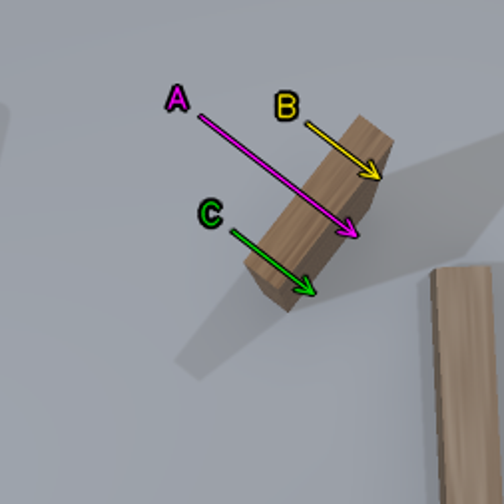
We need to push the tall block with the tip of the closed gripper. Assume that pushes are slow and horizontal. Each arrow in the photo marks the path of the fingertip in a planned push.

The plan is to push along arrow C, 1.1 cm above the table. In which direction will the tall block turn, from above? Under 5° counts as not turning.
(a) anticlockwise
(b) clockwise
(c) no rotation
a
